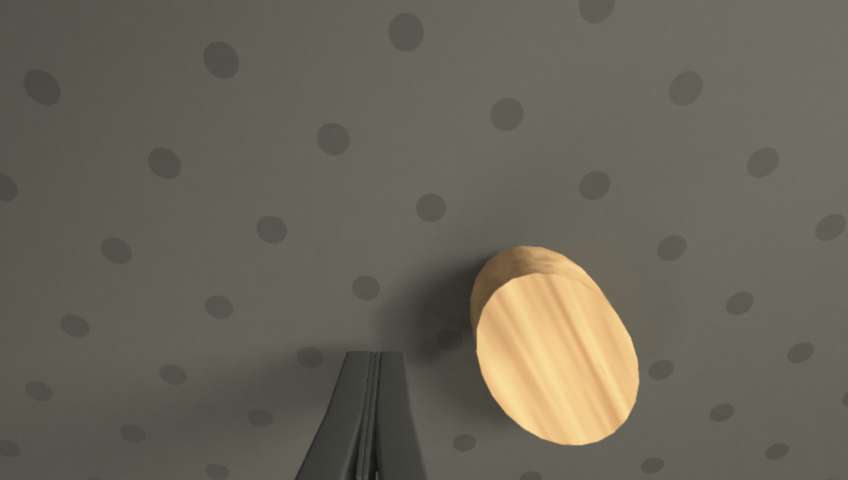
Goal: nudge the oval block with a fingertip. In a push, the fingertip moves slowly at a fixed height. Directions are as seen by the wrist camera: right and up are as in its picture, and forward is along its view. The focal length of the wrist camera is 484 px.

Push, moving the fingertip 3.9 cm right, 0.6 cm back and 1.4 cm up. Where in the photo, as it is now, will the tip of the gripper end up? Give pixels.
[523, 332]

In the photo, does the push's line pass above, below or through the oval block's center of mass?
Above it

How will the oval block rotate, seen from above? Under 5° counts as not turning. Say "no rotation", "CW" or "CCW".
CW
